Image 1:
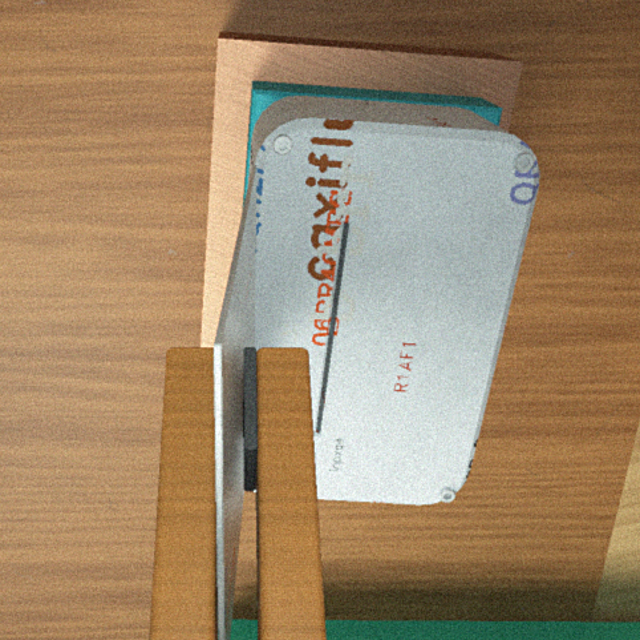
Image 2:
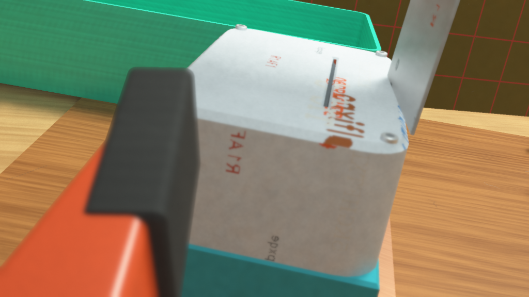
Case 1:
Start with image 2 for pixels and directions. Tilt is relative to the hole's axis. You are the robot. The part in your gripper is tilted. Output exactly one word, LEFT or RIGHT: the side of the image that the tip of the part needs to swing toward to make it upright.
RIGHT

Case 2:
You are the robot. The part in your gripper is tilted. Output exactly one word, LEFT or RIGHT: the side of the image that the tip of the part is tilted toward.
LEFT

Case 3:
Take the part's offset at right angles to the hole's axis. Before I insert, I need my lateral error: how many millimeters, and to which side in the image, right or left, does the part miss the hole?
20.1 mm, right

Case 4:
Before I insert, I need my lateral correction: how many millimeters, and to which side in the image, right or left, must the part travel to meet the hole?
20.1 mm, left

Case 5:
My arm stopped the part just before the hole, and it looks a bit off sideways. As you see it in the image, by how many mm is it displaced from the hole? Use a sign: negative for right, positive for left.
-20.1 mm

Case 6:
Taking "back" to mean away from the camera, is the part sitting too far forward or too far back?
too far forward

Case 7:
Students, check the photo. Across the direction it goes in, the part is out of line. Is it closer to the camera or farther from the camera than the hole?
Closer

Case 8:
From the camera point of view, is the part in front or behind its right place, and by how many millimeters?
In front, 10.7 mm
